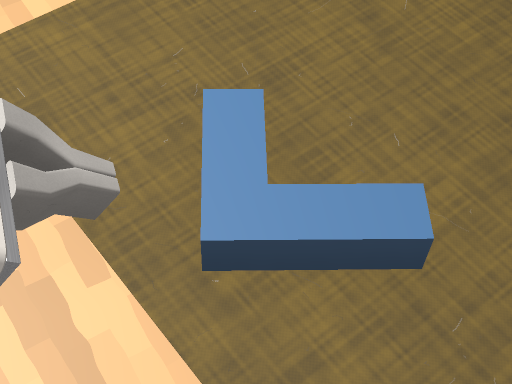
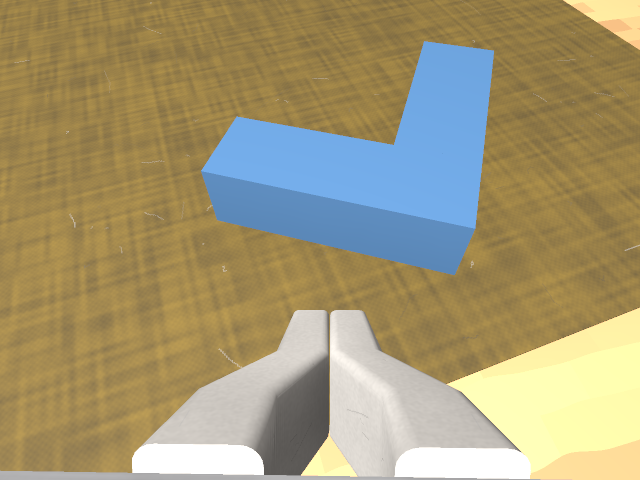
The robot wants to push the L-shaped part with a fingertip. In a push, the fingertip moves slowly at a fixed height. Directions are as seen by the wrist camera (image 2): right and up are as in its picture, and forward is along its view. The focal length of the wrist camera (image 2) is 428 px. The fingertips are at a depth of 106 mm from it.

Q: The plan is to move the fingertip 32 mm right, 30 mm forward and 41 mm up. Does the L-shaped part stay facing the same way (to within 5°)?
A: No

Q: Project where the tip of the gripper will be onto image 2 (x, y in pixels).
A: (429, 197)

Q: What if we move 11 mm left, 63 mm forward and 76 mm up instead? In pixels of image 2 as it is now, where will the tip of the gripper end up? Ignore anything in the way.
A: (298, 116)

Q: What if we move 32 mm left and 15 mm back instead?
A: (179, 368)
